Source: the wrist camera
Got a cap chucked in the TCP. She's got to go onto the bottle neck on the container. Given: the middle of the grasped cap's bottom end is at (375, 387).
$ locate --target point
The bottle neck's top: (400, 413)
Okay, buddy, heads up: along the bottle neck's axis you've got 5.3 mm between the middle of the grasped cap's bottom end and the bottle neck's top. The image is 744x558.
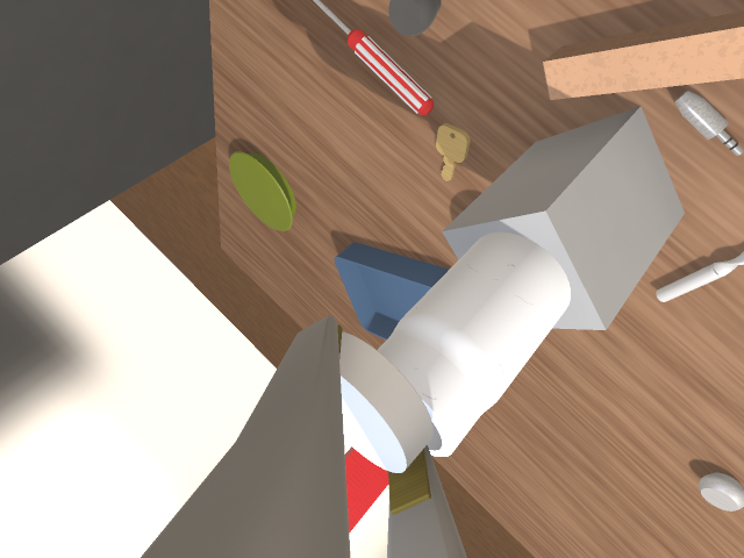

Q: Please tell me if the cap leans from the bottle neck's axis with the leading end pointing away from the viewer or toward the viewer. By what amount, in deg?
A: away, 1°
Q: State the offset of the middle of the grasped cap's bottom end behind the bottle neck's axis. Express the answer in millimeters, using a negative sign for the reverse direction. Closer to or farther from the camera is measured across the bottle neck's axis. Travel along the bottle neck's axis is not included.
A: -16.8
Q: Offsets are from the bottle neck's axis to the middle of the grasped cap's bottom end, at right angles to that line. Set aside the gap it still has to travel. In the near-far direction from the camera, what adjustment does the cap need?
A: Move it farther from the camera.
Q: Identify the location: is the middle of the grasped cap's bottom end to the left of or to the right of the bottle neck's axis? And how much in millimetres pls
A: left, 13.3 mm
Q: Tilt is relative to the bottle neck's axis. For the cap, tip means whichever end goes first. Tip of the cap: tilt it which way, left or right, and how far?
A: 2° to the left
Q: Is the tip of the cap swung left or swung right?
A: It's swung right.
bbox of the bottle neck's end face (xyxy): [357, 370, 449, 456]
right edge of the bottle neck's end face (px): (445, 456)
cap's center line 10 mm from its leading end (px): (356, 407)
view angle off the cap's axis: 69°
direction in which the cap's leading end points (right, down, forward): [0.67, -0.58, 0.47]
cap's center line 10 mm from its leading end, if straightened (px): (356, 407)
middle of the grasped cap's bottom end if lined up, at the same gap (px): (392, 424)
